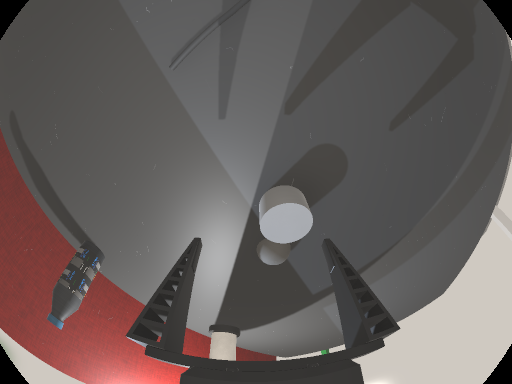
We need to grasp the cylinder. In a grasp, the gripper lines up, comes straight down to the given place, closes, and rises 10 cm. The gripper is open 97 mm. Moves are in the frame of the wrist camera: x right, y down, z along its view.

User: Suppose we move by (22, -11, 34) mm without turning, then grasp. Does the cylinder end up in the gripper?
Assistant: Yes.
